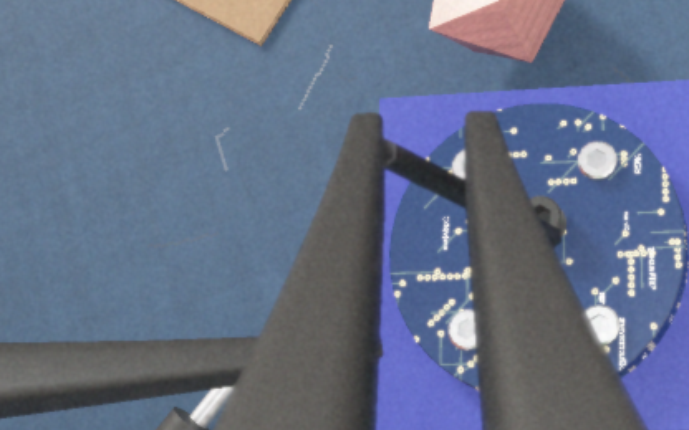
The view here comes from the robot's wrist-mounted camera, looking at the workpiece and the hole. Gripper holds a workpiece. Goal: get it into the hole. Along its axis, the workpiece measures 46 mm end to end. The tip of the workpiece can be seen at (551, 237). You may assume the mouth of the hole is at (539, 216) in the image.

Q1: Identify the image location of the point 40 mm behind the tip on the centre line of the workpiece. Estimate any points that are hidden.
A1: (408, 165)
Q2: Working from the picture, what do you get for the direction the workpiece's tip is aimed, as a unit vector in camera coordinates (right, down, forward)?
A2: [0.45, 0.33, 0.83]
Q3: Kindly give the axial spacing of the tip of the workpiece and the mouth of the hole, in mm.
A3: 25.3 mm
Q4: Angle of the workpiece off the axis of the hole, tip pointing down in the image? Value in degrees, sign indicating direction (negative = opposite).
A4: 1
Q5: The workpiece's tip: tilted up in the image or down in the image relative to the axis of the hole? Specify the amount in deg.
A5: Down, 1°
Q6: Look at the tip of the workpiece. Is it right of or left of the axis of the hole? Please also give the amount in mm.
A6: Right, 6.6 mm
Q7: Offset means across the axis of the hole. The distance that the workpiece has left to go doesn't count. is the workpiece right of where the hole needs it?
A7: yes
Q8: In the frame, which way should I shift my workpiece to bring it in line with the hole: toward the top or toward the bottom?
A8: top
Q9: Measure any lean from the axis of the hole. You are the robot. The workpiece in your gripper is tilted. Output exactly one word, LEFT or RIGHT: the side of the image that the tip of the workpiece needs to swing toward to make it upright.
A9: LEFT
